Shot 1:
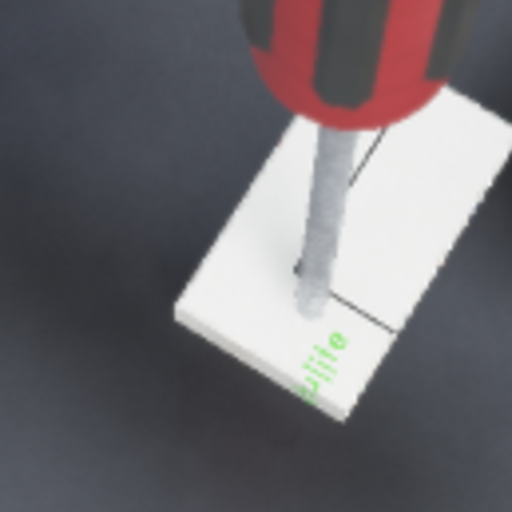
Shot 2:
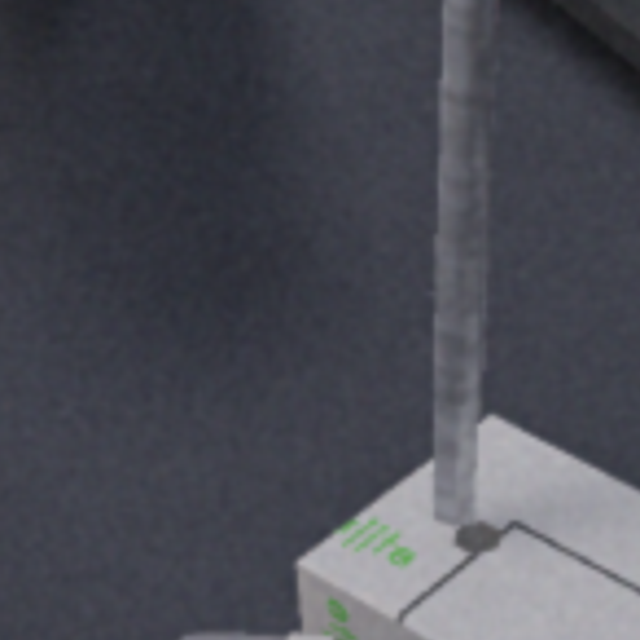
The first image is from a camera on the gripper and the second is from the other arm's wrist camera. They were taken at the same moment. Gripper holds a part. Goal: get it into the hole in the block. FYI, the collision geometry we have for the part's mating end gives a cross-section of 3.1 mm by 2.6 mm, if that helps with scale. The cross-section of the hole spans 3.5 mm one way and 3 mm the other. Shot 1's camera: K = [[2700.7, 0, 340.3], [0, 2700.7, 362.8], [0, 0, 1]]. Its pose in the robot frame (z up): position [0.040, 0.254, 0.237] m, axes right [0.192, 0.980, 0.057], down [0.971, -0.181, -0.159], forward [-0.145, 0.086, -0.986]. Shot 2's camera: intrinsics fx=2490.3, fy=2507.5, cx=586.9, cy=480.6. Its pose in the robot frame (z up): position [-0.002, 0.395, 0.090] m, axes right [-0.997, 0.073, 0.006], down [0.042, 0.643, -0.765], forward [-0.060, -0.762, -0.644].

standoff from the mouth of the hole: 1.7 mm
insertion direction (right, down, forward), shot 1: [-0.06, 0.16, 0.99]
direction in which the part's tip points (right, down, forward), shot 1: [-0.05, 0.21, 0.98]
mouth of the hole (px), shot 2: [477, 538]
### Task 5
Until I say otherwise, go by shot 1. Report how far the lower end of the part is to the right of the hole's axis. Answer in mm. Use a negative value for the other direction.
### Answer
-0.2
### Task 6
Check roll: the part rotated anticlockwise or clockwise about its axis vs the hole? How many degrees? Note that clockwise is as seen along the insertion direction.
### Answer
Unclear from this view: probably between 10 degrees anticlockwise and 40 degrees anticlockwise. I'd look again from closer, or from another side.
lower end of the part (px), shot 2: [453, 513]
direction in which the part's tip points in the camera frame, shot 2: [-0.06, 0.77, 0.64]
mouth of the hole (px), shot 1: [312, 294]
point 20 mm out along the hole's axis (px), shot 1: [323, 252]
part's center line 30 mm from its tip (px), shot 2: [467, 108]
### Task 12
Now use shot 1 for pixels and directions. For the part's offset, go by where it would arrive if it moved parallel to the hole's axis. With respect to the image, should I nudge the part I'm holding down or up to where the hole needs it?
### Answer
up
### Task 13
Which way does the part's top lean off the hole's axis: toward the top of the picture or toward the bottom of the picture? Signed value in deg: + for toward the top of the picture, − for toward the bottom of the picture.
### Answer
3
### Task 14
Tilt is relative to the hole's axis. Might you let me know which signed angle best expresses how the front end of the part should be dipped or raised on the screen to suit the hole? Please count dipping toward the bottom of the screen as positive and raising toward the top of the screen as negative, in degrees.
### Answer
-3°
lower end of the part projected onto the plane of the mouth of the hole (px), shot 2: [453, 533]
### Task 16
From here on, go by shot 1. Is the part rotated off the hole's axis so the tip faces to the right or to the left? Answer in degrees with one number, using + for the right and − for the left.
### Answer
1
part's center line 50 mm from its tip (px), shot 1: [334, 155]
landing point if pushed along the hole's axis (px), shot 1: [310, 310]
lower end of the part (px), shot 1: [311, 307]
